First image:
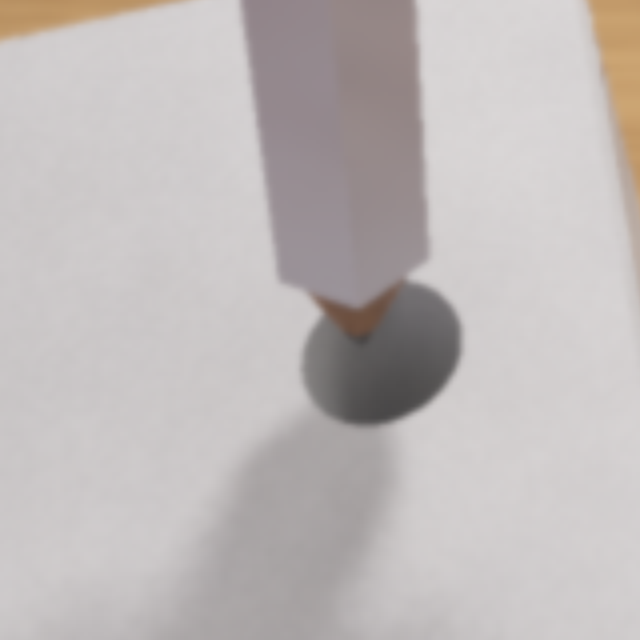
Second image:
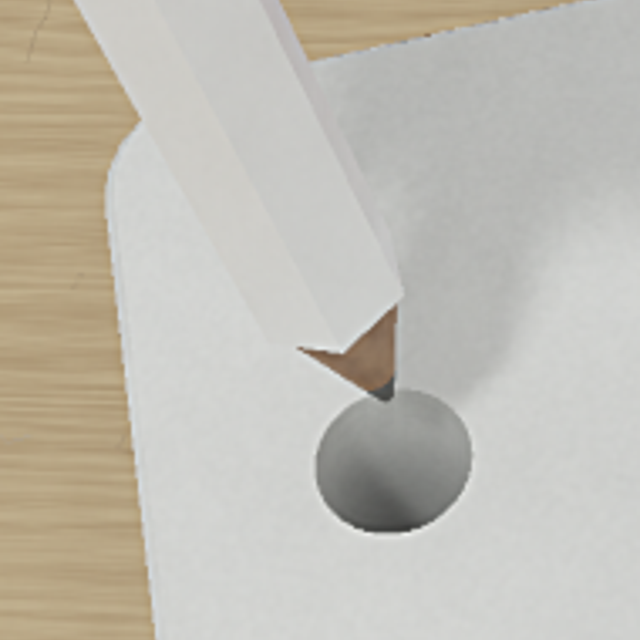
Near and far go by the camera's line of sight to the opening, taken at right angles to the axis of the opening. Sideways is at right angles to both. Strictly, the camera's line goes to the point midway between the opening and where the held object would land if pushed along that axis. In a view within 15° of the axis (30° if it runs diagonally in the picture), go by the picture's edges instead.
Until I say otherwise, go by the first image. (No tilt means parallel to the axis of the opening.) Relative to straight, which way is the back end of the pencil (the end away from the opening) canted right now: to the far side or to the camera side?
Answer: Camera side

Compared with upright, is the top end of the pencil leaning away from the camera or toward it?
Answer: toward

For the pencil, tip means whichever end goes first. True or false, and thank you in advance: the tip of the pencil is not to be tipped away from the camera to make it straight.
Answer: True

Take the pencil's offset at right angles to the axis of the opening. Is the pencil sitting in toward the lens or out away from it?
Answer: in

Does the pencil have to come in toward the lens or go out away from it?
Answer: out

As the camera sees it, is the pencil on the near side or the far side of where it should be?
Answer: the near side

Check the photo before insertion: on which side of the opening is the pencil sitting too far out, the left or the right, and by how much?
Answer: The left, 0.9 mm

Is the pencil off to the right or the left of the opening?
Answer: It's off to the left.

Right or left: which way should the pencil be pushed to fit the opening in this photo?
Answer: It should be pushed to the right.

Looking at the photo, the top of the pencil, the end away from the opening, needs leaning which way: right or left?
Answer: left
